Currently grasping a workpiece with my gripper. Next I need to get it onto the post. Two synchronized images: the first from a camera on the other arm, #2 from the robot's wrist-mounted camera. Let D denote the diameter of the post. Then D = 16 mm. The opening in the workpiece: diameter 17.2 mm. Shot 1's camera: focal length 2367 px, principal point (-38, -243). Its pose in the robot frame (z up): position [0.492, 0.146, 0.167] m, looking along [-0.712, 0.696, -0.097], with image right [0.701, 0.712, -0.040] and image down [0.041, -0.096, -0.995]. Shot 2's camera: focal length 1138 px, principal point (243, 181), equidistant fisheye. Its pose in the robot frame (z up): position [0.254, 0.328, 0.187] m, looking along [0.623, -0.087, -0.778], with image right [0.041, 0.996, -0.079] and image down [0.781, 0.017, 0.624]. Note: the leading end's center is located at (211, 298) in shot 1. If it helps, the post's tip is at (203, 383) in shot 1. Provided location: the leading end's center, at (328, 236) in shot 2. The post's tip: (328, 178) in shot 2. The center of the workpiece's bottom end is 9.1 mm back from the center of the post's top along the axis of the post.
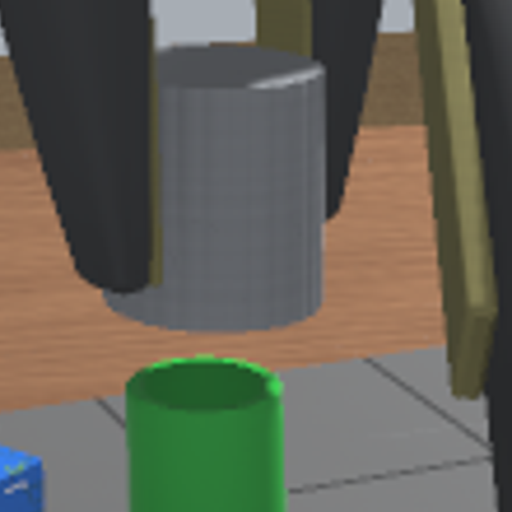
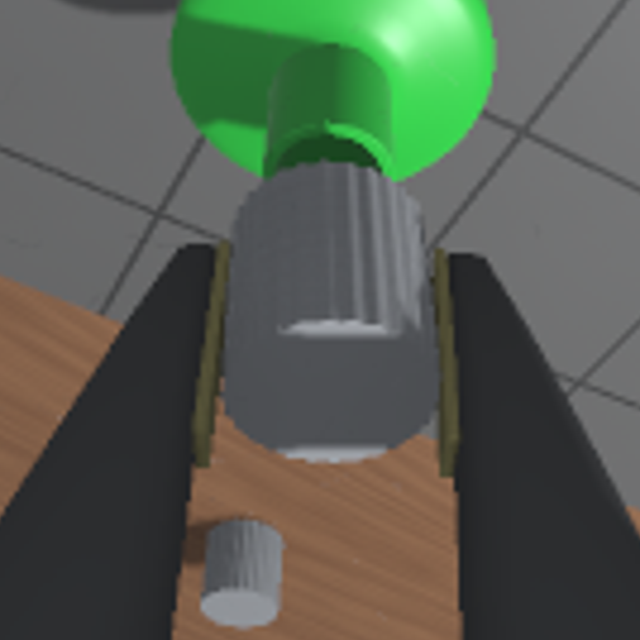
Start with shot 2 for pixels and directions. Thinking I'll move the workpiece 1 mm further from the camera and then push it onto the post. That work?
Not yet. That move goes the wrong way. Swing the workpiece's tail end 2 degrees to the left, pivoting on its leading end. Shift the workpiece 1 mm nearer to the camera. Then guide it straight on.
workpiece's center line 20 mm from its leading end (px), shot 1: (212, 104)
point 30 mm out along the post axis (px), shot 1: (194, 95)
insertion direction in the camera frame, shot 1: [0.04, 0.99, 0.10]
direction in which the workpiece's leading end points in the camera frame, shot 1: [0.01, 1.00, 0.07]
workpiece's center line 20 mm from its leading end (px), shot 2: (331, 366)
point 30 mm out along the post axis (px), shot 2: (321, 363)
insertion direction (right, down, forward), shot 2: [0.08, -0.62, 0.78]
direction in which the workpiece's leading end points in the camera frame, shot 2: [0.04, -0.63, 0.78]
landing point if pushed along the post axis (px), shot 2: (329, 187)
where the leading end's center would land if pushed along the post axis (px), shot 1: (214, 385)
